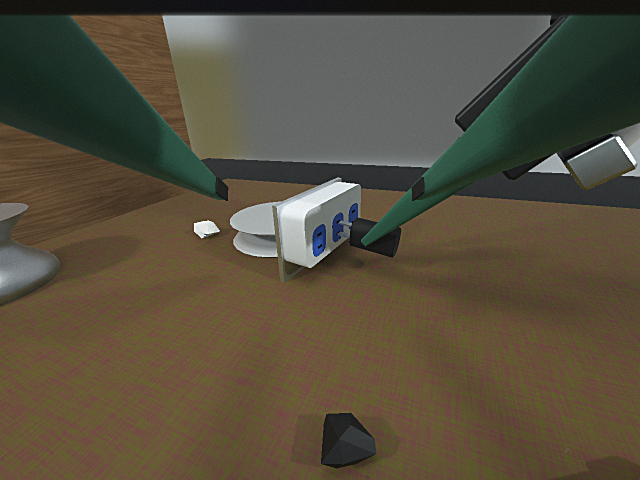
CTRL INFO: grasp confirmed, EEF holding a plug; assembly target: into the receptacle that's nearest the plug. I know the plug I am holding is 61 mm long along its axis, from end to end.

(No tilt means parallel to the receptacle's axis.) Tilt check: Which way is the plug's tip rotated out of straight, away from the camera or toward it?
The tip is rotated 5.1° toward the camera.
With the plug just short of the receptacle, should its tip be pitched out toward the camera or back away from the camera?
Back away from the camera
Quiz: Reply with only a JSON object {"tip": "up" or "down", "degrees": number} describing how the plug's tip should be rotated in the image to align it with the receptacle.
{"tip": "down", "degrees": 2.7}
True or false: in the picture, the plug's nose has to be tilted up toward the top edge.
False
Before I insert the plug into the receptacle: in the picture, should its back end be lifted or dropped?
Lifted
